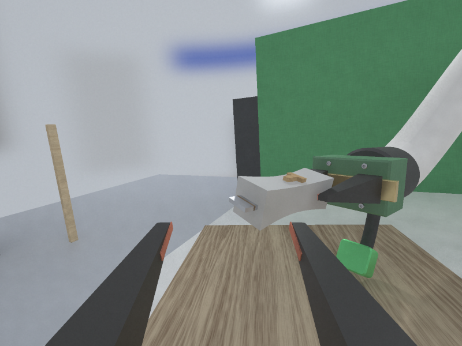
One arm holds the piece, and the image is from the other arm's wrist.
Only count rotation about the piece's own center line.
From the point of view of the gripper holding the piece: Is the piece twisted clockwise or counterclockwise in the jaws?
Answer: Counterclockwise

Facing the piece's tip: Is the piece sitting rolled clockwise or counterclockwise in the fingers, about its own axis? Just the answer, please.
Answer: Clockwise
